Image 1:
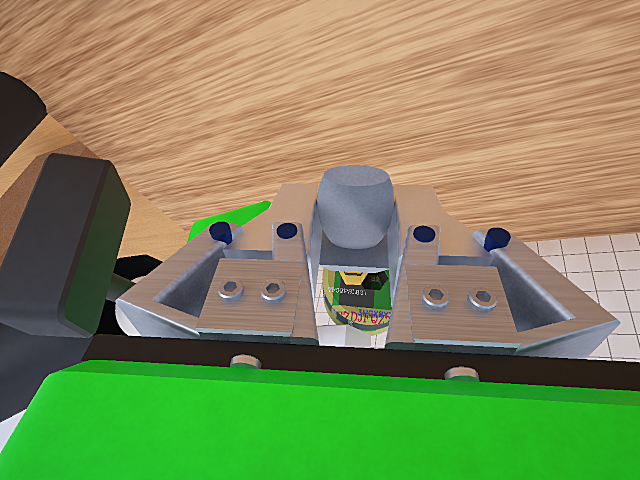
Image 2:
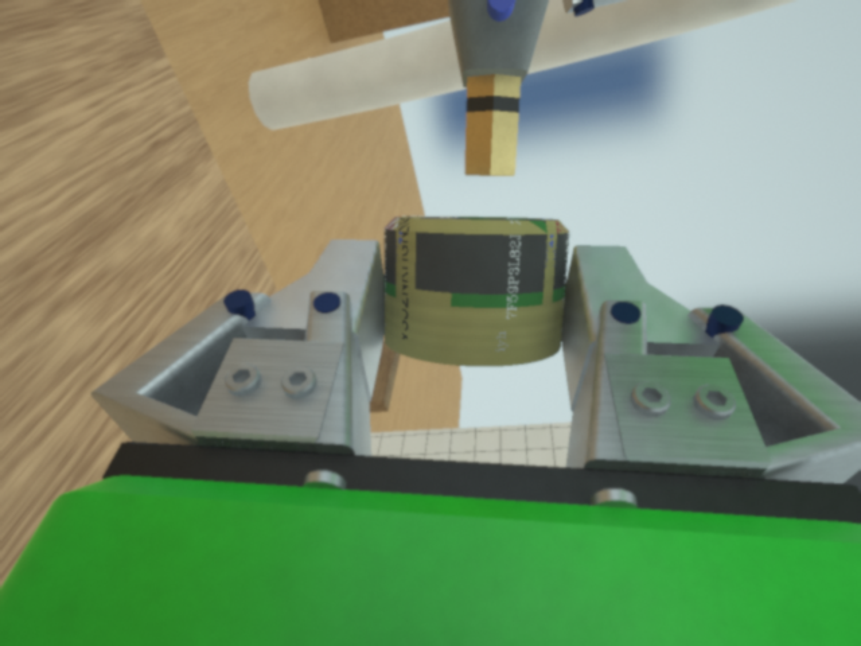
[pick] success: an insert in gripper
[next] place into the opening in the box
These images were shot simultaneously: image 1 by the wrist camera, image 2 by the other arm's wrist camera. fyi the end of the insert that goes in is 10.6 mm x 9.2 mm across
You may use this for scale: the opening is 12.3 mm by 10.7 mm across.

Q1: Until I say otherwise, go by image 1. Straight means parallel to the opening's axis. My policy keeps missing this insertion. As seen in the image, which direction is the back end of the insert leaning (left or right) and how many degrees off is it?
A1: Left, 3 degrees
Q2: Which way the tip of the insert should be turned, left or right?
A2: It should be turned to the left.
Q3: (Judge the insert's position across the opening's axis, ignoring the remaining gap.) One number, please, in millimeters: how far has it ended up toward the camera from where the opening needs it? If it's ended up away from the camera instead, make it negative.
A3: +3.7 mm
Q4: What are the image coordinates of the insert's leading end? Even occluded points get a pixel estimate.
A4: (353, 273)
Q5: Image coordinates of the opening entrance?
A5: (372, 276)
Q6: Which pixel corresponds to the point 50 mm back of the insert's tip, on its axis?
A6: (355, 206)
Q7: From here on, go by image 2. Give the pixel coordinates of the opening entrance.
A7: (474, 217)
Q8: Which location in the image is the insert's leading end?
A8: (489, 175)
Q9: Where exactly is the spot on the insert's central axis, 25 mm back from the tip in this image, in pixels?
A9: (495, 25)
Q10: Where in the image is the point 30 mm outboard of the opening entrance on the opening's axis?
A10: (480, 58)
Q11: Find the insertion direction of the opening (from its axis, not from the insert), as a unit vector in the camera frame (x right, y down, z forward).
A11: [-0.02, 0.97, 0.23]
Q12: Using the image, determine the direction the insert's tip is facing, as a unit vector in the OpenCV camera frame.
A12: [-0.01, 0.96, 0.28]
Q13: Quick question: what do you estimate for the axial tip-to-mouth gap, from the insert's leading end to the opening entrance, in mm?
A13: 7.9 mm
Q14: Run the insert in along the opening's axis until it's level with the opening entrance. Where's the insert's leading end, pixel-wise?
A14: (487, 219)
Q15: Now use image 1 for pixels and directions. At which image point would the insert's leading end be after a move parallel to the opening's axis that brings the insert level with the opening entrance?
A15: (352, 280)
